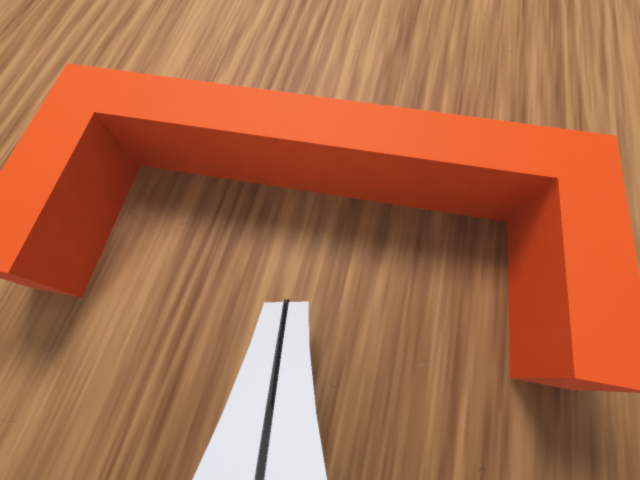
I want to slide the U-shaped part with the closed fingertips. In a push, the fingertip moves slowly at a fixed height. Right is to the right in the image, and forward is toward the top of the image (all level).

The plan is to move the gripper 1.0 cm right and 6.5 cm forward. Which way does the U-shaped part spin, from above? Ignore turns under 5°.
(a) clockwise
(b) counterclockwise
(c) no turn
c

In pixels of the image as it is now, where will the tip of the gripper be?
[324, 130]

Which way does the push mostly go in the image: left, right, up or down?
up
